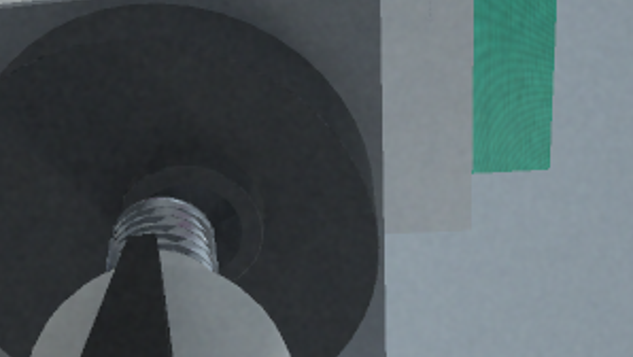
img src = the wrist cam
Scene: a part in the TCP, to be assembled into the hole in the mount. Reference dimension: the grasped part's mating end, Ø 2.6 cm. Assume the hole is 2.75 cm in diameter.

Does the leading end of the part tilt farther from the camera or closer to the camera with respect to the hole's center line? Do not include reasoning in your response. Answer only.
Farther
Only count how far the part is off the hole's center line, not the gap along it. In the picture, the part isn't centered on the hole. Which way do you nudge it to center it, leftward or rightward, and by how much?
Rightward, 6.0 mm
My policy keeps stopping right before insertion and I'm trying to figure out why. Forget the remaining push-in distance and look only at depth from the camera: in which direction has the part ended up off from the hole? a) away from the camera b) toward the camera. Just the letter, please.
b
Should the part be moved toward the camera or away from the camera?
away from the camera
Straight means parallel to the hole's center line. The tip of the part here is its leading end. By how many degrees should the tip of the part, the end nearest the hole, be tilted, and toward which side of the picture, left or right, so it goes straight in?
8° to the right
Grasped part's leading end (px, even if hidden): [162, 240]
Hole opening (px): [189, 231]
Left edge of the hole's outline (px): [138, 217]
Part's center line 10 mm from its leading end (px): [162, 262]
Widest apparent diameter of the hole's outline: 106 px
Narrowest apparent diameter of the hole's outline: 89 px
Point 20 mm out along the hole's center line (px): [178, 275]
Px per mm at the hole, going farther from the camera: 3.2
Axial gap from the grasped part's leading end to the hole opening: 11.9 mm
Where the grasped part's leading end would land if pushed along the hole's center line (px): [169, 215]
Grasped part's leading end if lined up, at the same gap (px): [182, 256]
